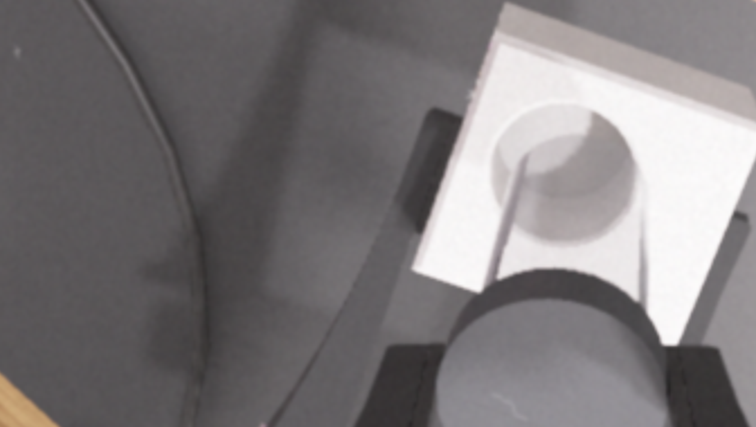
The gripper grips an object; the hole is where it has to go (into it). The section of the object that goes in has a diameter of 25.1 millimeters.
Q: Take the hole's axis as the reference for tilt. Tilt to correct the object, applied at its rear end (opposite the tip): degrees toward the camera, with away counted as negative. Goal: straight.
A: 6°

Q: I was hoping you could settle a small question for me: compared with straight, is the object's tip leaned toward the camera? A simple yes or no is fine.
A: Yes

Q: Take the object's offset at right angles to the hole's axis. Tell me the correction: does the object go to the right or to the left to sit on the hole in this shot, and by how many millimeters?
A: To the left, 3.3 millimeters

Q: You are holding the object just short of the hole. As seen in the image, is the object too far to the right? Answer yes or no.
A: Yes

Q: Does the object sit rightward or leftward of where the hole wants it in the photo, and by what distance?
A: Rightward, 3.3 mm

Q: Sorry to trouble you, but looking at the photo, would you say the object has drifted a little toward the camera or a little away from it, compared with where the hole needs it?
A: toward

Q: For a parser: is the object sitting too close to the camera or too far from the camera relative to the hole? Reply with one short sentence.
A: It is too close to the camera.

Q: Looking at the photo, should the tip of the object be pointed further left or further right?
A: It should be pointed further left.

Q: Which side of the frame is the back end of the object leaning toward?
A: Left
